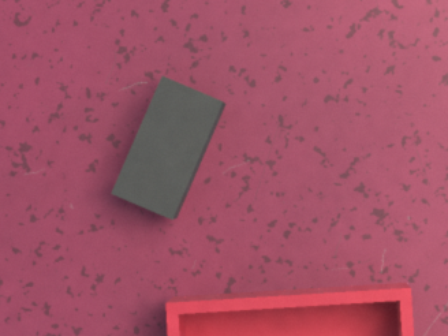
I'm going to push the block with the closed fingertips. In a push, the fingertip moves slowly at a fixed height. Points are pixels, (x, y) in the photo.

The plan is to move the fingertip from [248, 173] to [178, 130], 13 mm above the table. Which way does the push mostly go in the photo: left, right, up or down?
left

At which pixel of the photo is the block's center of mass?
[169, 147]

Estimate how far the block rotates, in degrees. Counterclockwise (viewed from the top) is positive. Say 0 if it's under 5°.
23
